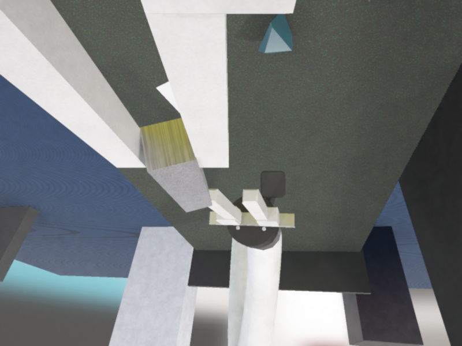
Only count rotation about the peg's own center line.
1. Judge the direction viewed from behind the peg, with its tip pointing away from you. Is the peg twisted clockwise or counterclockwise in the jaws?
Counterclockwise

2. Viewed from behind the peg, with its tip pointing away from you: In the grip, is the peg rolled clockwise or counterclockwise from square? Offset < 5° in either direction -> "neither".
Counterclockwise

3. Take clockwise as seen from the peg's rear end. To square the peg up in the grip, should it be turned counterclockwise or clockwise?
Clockwise
